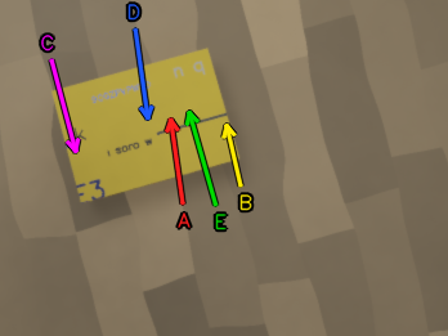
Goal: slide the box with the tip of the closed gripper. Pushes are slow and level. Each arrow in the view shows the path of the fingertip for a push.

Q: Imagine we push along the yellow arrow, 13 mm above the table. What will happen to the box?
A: It slides, and turns counterclockwise by about 25° (seen from above).

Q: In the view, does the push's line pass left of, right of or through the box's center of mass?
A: Right of it

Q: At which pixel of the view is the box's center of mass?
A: [147, 127]

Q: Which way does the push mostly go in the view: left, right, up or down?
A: up

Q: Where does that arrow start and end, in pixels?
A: From [240, 185] to [226, 125]
